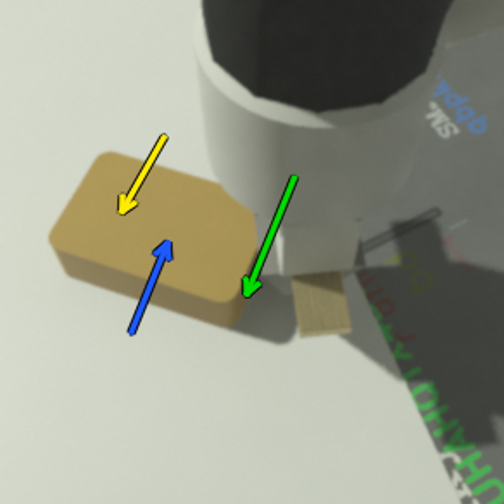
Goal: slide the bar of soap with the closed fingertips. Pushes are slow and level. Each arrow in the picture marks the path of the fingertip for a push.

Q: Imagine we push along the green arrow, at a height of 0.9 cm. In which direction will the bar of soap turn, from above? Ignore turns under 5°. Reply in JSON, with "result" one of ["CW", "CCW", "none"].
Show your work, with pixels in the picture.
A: The push goes from (294, 177) to (246, 294).
In the picture, it goes mostly down.
The center of mass is at (166, 237). Projected to the push's height, it's at (167, 242).
The push's line passes right of the center of mass.
Pushing down, right of the center of mass, turns it clockwise.
Answer: {"result": "CW"}
